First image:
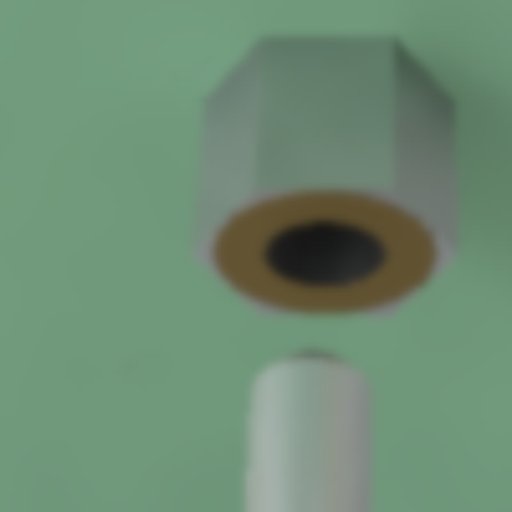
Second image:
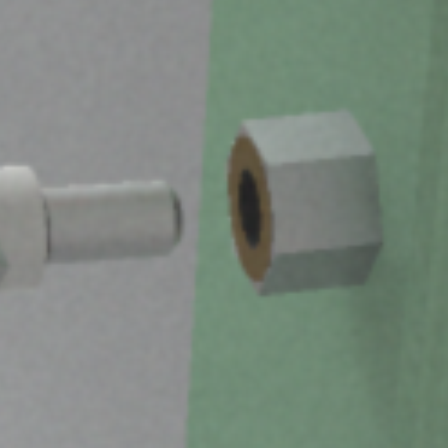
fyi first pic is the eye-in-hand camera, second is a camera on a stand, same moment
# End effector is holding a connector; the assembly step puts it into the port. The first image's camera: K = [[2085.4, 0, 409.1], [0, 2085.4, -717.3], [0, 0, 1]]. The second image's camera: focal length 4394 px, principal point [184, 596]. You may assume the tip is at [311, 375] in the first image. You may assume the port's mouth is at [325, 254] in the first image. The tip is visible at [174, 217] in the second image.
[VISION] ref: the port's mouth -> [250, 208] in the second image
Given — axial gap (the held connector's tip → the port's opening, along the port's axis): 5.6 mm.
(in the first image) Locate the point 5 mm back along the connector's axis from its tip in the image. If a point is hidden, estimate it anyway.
[308, 486]
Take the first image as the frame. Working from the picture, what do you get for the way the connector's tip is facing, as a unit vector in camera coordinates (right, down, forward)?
[-0.02, -0.53, 0.84]
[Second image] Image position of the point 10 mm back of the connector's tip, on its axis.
[42, 226]
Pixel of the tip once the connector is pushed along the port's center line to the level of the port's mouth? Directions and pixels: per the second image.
[248, 210]
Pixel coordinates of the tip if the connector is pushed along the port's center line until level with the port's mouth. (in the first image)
[315, 258]
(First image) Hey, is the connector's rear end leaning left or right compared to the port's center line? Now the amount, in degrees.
Right, 1°
